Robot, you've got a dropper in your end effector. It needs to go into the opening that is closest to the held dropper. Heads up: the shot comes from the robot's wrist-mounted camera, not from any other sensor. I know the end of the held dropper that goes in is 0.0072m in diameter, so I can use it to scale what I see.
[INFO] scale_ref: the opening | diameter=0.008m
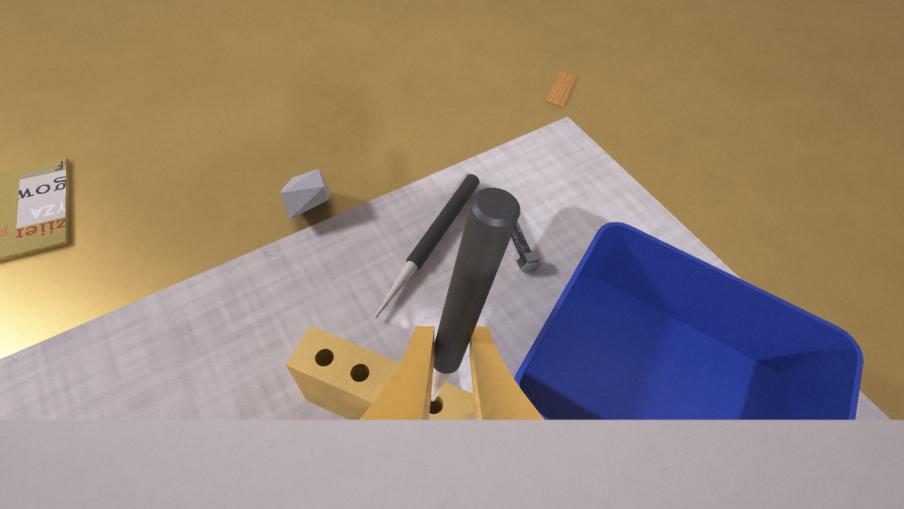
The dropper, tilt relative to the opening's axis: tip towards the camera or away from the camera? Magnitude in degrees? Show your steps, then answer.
If it were straight, the dropper would be seen about 17° from end-on
It's seen about 19° from end-on
Its back end leans 19 - 17 = 2° away from the camera, so its tip points towards the camera
Final answer: Towards, 2 deg
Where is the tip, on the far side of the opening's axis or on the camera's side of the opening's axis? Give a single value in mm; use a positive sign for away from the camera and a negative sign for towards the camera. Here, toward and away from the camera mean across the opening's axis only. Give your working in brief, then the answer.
Tip at (433, 399), opening at (433, 404)
Gap along the axis ≈ 11.5 mm
Pushed straight in, it lands at (432, 408)
Its miss has a component of 3.9 px towards the camera
Scale that way ≈ 2.43 px/mm
Offset = 3.9 / 2.43 = 1.6 mm
Final answer: -1.6
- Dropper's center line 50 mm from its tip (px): (449, 347)
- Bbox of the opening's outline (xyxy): [424, 394, 443, 414]
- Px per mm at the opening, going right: 2.4
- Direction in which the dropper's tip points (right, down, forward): [-0.14, 0.56, 0.82]
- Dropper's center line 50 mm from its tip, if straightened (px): (438, 349)
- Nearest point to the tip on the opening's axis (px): (434, 395)
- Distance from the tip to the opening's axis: 1.7 mm
